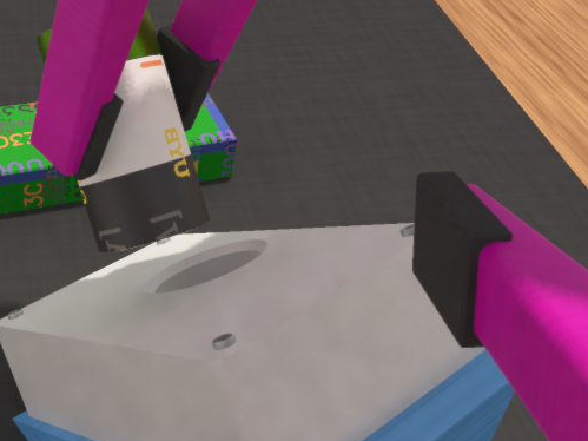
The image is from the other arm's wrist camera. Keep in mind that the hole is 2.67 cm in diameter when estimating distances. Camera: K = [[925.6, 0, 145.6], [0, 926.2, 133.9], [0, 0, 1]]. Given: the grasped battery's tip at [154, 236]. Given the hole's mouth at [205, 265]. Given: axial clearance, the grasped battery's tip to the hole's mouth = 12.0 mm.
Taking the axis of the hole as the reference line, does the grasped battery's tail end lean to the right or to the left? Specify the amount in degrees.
right, 4.3 deg
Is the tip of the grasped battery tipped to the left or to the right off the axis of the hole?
left
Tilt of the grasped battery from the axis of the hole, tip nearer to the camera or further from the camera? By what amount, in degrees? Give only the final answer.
nearer, 5.0 deg
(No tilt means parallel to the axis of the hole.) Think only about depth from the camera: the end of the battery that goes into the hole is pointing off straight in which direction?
Toward the camera
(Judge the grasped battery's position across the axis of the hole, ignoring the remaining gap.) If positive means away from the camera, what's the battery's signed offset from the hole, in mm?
-8 mm
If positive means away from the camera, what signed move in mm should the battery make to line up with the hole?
+8 mm
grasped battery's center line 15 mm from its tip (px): [135, 172]
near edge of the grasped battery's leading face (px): [155, 242]
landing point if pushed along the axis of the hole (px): [173, 286]
